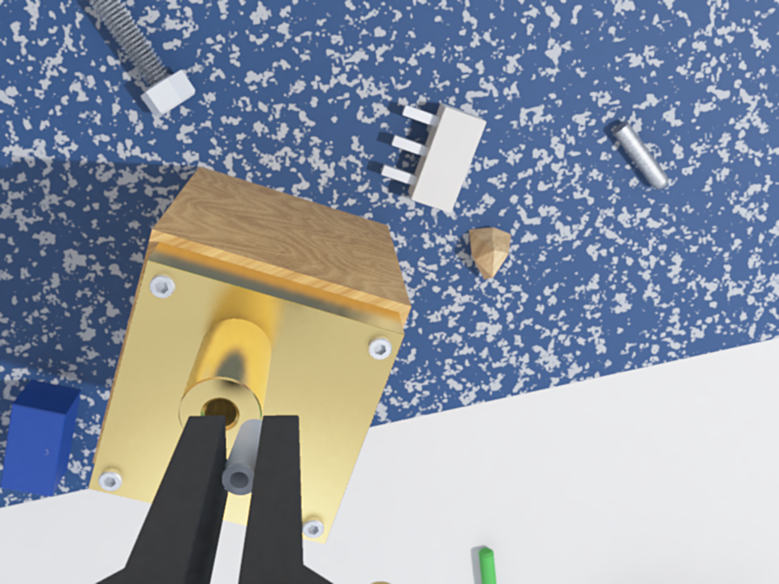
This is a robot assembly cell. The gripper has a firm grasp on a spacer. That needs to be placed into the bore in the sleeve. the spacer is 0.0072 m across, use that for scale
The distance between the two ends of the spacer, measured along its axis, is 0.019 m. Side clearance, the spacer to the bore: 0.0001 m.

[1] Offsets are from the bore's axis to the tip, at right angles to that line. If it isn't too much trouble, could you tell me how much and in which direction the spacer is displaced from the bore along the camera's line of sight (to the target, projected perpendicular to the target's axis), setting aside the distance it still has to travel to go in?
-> 4.0 mm toward the camera

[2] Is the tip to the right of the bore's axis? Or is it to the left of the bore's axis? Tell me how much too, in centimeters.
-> Right, 0.85 cm

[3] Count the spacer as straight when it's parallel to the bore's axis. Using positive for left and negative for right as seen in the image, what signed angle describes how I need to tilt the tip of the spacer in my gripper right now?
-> 5°

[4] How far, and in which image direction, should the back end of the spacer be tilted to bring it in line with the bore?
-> 5° to the right

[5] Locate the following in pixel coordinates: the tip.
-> (255, 433)

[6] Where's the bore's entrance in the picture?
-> (220, 414)

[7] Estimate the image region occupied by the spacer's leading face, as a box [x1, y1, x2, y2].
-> [238, 418, 271, 448]

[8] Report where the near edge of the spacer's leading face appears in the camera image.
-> (258, 419)

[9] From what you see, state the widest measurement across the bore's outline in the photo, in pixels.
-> 33 px

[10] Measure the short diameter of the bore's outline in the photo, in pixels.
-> 28 px

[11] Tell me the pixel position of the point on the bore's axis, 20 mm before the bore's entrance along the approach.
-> (208, 461)

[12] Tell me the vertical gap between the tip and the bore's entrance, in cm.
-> 1.23 cm

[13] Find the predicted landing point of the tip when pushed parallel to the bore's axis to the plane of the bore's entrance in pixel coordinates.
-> (259, 406)

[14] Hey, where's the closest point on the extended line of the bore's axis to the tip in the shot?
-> (213, 442)
